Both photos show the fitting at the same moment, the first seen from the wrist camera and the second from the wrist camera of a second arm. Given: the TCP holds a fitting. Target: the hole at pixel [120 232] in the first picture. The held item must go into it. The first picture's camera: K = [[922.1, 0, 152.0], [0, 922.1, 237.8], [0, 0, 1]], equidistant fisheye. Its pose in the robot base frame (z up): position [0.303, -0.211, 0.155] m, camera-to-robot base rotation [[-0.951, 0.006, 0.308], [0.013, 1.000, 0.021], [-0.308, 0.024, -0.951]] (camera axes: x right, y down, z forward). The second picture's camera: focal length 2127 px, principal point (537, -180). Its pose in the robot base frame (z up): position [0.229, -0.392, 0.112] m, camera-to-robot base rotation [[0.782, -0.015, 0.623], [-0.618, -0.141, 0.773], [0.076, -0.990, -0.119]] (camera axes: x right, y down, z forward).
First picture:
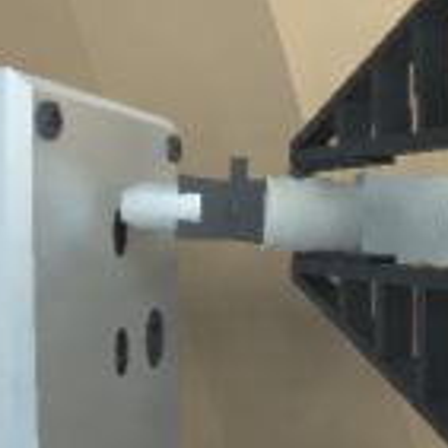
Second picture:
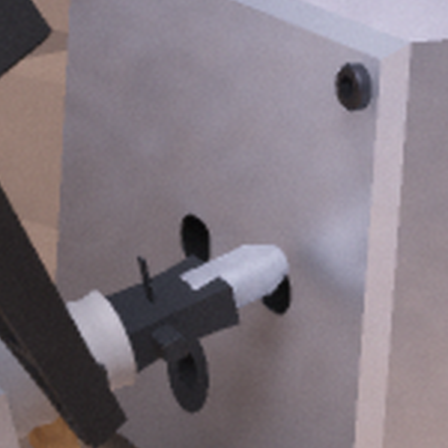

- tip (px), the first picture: (121, 204)
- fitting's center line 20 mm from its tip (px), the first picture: (271, 212)
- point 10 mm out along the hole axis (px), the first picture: (189, 232)
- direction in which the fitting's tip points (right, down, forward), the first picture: [-1.00, -0.05, 0.00]
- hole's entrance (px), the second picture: (273, 286)
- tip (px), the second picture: (279, 258)
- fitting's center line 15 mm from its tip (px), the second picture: (148, 320)
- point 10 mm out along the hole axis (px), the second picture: (189, 301)
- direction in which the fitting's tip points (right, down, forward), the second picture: [0.81, -0.30, 0.51]
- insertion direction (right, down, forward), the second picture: [0.78, -0.01, 0.62]
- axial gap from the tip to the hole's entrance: 1.9 mm
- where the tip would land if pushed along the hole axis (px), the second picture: (295, 256)
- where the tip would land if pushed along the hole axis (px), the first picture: (108, 205)
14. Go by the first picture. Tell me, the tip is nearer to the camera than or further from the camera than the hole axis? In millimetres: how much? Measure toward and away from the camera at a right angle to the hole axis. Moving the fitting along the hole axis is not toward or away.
4.5 mm nearer
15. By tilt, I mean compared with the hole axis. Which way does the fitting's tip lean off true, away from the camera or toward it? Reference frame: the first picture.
Toward
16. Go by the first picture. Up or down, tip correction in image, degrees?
Down 4°
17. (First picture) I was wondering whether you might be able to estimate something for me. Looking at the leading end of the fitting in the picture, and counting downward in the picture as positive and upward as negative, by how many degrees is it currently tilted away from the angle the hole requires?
-4°
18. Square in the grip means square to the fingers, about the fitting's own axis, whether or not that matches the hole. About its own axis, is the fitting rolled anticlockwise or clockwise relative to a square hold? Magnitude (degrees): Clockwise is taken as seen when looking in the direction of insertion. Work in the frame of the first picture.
3° clockwise
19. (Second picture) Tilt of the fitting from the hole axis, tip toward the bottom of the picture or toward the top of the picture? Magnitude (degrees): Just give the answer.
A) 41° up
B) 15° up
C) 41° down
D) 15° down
B
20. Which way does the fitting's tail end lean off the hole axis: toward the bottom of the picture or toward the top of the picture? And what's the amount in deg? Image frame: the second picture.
15° down
